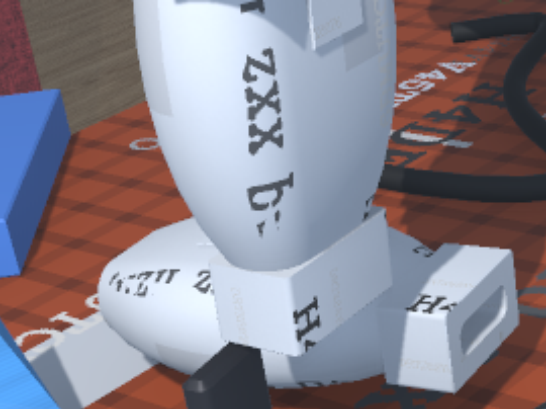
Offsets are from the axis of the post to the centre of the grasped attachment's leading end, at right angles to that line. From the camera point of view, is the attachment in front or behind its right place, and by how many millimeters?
Behind, 9.5 mm
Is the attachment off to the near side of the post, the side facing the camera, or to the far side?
far
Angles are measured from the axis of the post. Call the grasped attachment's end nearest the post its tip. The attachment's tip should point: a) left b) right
b
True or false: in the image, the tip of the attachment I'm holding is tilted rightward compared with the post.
False
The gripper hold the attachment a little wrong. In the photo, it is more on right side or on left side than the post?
Right side
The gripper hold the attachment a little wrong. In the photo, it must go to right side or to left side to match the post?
Left side
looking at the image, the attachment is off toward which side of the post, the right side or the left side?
the right side
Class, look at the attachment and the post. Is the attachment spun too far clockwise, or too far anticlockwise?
clockwise
